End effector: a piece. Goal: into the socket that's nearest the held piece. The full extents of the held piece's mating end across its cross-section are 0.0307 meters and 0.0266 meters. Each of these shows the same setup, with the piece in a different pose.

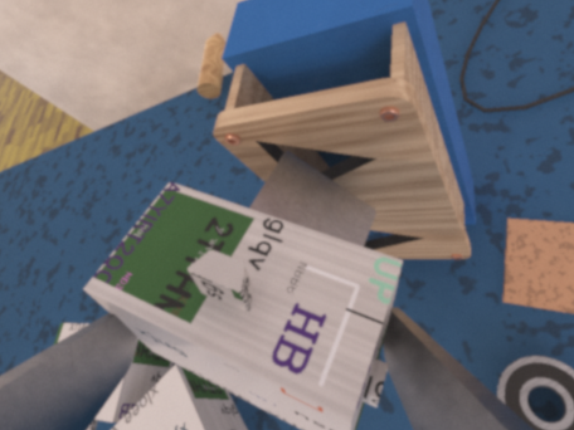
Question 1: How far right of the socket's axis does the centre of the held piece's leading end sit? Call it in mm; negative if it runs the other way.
+2.9
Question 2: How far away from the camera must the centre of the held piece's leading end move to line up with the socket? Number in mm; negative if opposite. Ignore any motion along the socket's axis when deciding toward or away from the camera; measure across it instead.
-5.3
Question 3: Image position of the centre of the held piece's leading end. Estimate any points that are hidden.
(319, 192)
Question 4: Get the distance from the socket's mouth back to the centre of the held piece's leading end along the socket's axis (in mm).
5.6 mm

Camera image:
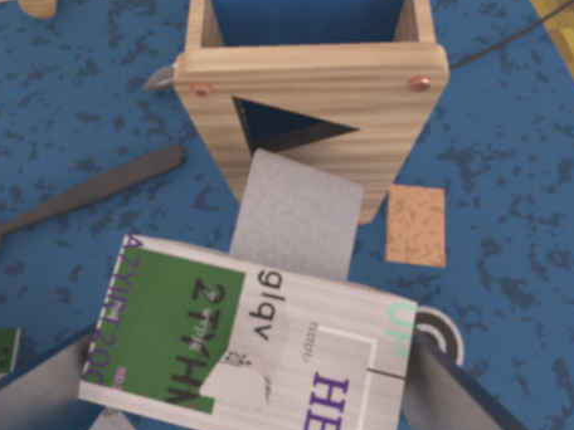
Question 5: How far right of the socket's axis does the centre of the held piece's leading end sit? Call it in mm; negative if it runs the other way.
+3.3
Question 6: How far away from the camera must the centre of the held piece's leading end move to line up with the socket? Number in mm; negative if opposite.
-8.7
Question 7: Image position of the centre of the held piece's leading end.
(295, 170)
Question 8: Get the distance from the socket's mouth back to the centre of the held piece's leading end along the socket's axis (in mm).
6.8 mm

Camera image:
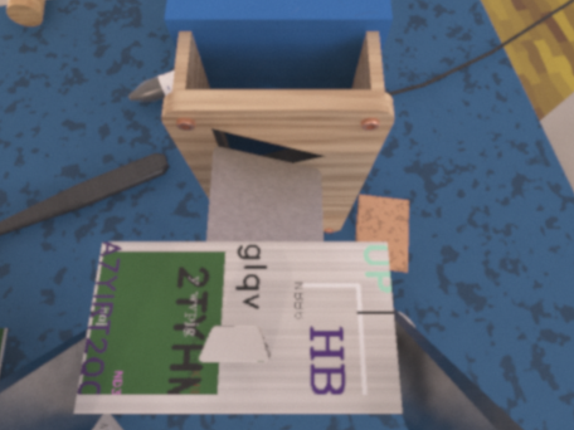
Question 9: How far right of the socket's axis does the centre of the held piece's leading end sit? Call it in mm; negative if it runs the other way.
0.0
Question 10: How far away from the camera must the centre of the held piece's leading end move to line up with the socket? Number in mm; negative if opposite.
0.0
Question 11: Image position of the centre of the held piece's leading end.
(256, 168)
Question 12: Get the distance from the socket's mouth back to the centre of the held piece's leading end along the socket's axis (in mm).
3.8 mm

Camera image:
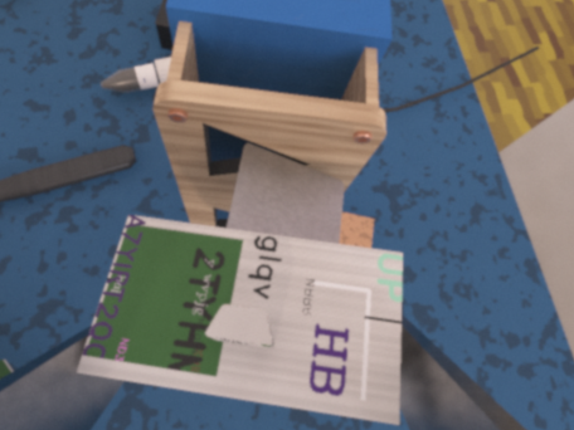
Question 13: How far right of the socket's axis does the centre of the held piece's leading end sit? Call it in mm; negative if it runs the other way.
+11.3
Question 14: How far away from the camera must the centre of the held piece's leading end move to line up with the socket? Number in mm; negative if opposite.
-3.6
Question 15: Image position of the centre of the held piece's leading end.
(281, 172)
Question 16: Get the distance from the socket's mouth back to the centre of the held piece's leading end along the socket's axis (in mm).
1.9 mm

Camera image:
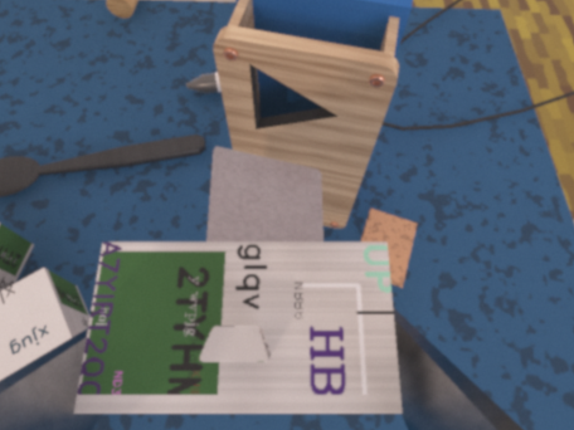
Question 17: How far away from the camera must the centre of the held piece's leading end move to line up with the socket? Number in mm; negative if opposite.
+9.3
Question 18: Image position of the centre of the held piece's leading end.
(256, 168)
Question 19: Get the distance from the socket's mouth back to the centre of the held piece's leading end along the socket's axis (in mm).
30.3 mm

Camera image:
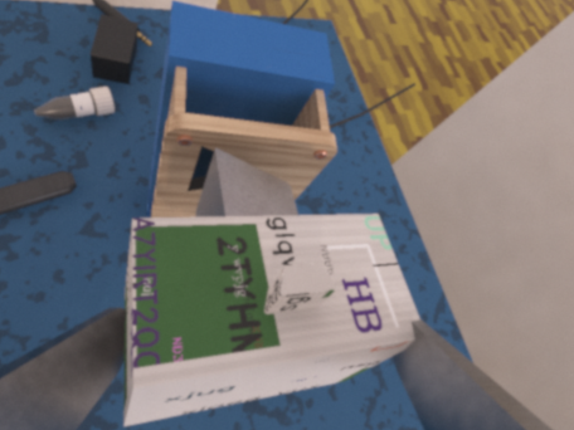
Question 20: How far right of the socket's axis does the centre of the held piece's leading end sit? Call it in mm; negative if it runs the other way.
+3.6
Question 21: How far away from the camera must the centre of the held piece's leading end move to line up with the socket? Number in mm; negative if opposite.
+15.5
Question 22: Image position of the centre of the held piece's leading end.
(234, 181)
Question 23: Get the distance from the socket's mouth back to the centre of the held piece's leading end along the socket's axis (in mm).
10.5 mm

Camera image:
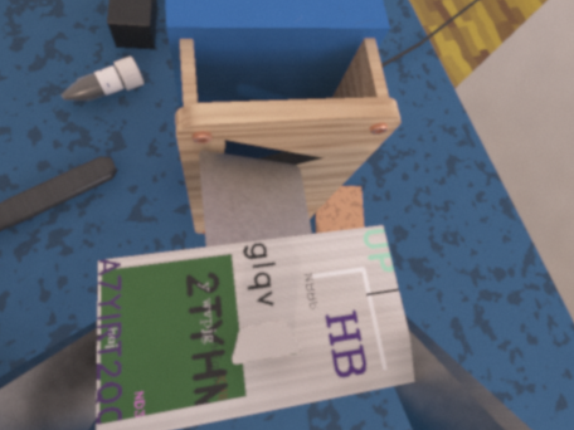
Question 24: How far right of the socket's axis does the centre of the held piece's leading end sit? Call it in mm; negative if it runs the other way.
-6.3
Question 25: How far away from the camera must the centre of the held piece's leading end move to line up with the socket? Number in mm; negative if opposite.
+0.7
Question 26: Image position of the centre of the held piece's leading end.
(235, 170)
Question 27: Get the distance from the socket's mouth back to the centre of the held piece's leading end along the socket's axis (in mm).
1.9 mm

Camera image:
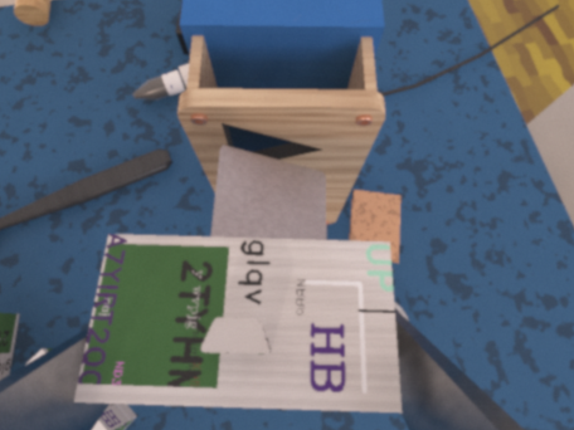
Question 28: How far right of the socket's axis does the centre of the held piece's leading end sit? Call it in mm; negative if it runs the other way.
+0.4
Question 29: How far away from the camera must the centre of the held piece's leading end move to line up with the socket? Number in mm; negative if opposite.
+8.0
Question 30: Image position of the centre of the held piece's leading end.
(261, 169)
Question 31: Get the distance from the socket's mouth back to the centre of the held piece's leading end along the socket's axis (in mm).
9.9 mm
